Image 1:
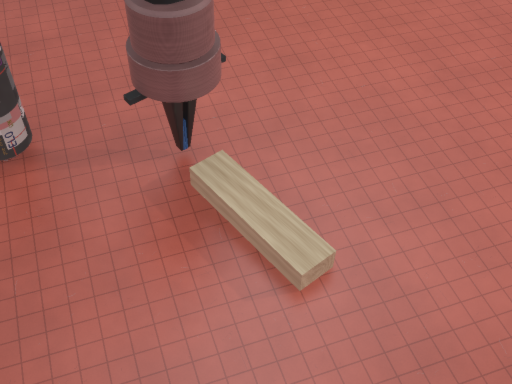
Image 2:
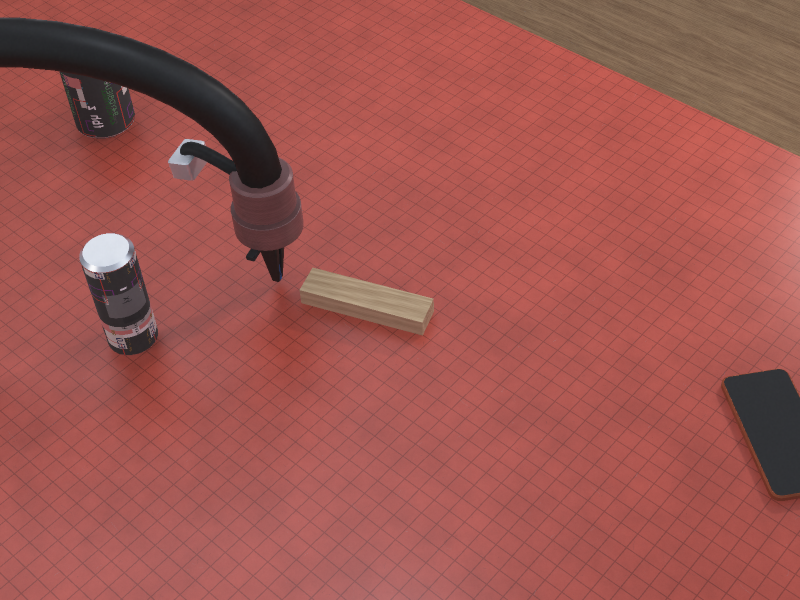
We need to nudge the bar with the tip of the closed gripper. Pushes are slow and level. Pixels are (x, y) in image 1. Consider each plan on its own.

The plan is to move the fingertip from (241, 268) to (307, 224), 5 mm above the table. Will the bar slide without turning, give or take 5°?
No.

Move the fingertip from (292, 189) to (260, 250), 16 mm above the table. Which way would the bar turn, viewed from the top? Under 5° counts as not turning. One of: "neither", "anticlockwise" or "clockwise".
clockwise

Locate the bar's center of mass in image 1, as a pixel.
(258, 215)

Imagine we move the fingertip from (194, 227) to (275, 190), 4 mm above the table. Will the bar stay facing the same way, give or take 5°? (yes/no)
no

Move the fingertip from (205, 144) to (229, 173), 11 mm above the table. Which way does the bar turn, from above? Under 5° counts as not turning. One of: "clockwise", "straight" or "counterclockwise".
straight

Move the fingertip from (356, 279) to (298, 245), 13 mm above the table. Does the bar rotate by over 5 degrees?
No

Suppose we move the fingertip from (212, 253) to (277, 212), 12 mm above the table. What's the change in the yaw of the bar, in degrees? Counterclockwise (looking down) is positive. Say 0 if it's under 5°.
24

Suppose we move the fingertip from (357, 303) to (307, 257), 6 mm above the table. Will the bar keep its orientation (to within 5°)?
Yes.

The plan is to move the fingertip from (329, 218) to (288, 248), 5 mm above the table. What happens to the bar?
It slides, and turns clockwise by about 20° (seen from above).

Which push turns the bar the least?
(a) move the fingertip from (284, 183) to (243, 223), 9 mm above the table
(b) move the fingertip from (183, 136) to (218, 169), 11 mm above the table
(b)

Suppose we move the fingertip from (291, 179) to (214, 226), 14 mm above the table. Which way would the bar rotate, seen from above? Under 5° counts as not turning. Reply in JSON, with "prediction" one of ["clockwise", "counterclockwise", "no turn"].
{"prediction": "counterclockwise"}

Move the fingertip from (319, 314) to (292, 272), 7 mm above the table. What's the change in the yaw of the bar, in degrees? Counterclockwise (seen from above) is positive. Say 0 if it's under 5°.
0
